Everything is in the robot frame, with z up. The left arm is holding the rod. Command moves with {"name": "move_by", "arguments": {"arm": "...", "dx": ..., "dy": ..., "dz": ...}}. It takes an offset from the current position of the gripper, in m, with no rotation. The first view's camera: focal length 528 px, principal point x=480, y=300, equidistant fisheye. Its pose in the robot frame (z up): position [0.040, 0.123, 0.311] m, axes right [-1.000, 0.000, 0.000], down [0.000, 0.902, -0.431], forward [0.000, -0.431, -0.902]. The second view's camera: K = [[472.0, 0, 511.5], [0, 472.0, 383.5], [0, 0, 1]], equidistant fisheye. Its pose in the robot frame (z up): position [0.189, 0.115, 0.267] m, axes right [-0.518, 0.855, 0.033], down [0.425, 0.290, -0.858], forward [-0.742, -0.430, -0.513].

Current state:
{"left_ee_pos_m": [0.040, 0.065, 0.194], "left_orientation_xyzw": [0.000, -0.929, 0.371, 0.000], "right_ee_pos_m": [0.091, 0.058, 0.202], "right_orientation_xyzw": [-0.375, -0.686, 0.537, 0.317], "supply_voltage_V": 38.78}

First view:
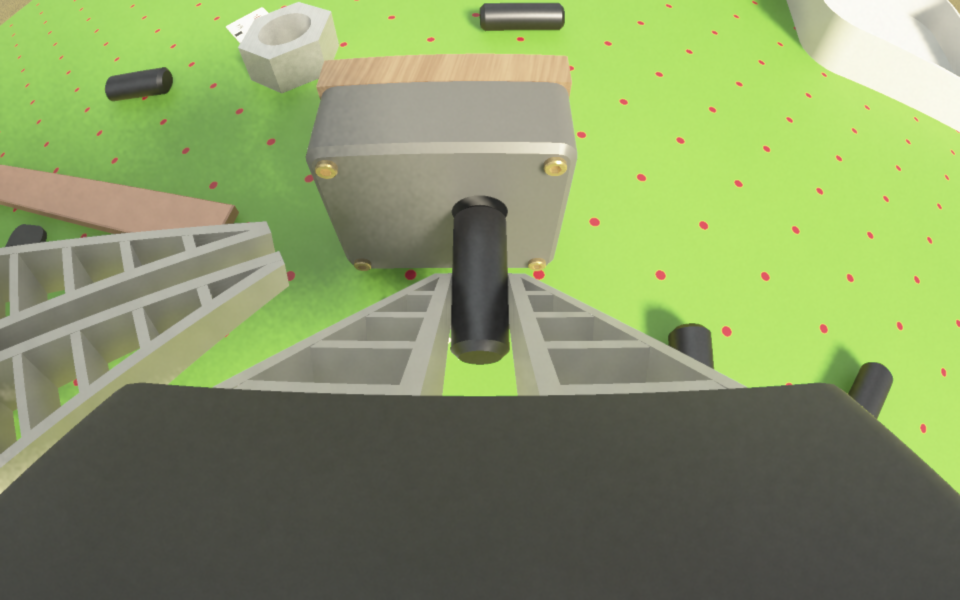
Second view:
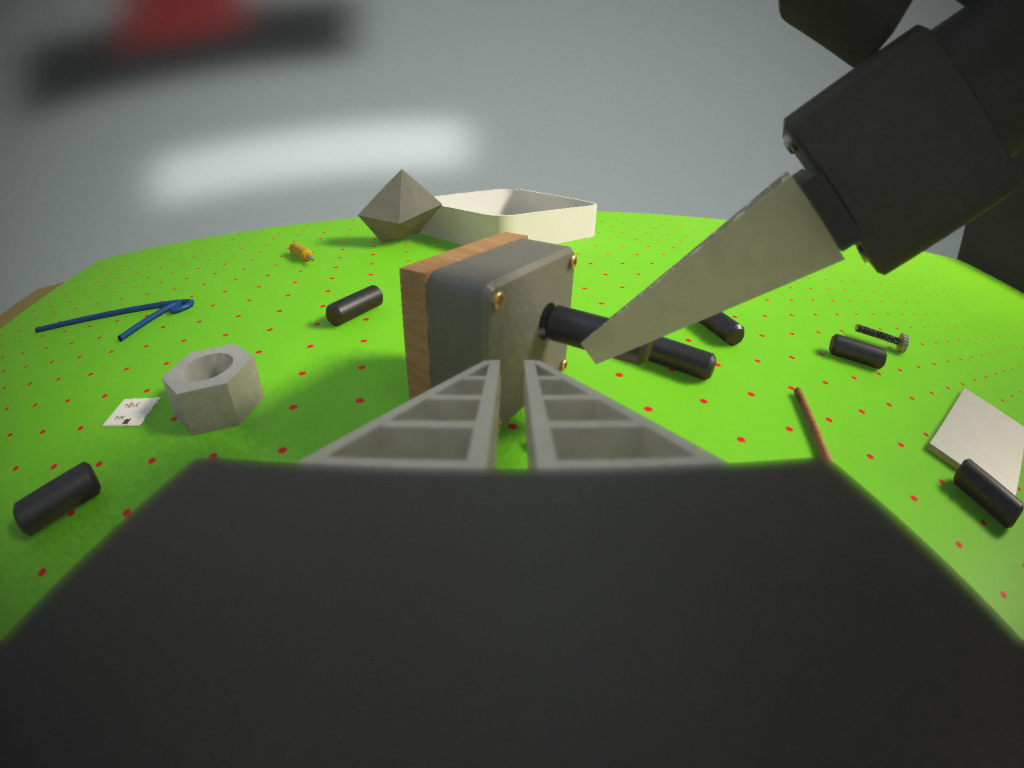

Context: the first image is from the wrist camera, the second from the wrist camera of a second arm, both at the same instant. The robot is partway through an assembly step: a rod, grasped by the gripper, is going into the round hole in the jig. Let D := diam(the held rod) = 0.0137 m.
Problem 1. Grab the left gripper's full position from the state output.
[0.040, 0.065, 0.194]
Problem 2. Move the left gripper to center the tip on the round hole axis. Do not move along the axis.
{"name": "move_by", "arguments": {"arm": "left", "dx": 0.000, "dy": 0.000, "dz": 0.000}}
